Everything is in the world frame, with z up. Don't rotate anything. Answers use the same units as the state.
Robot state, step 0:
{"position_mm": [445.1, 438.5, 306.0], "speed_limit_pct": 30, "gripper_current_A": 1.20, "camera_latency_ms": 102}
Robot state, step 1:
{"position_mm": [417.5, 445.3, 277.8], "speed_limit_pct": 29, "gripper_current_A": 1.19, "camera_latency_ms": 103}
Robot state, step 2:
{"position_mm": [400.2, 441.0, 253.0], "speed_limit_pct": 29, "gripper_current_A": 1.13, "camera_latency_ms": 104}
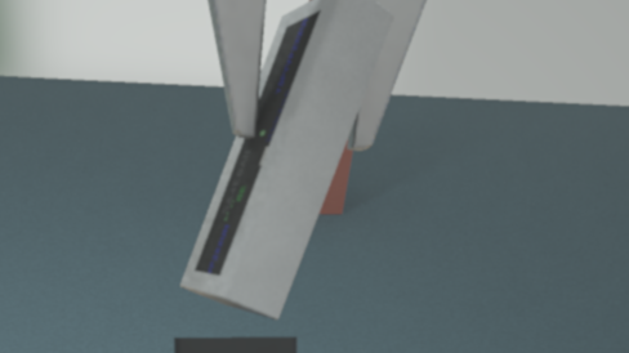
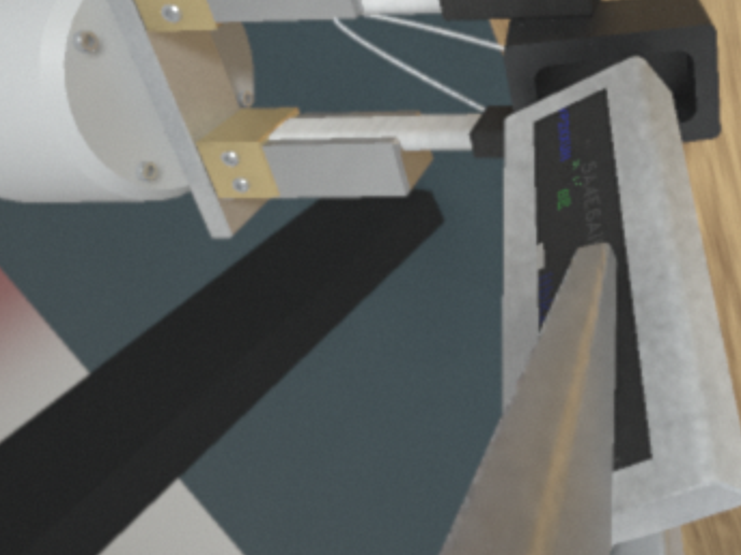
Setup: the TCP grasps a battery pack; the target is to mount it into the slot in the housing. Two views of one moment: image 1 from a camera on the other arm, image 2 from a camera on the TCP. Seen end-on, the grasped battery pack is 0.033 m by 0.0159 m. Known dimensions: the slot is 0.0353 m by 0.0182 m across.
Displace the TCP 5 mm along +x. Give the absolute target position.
[405.2, 441.0, 253.0]

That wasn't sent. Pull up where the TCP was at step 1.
[417.5, 445.3, 277.8]
